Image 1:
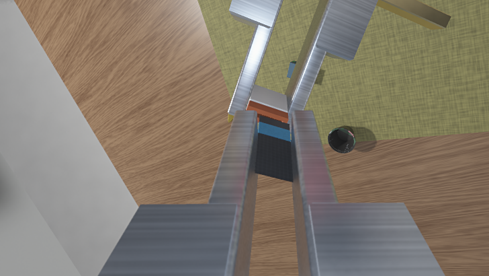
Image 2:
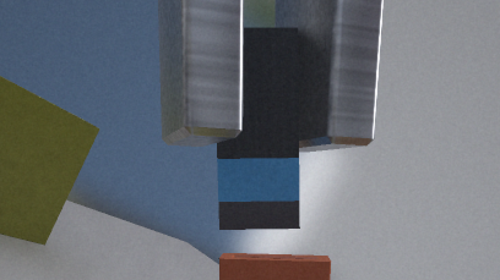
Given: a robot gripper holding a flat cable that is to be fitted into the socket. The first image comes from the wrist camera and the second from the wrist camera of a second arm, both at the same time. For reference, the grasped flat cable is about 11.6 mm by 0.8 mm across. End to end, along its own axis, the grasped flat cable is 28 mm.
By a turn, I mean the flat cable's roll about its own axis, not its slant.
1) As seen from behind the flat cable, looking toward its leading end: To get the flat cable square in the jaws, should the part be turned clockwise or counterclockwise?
Counterclockwise
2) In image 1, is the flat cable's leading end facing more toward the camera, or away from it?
Away
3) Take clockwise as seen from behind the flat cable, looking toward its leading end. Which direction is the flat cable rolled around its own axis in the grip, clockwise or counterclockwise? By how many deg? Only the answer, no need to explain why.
Clockwise, 20 deg
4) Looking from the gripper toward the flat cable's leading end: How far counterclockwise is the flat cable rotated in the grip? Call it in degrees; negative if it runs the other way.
-20
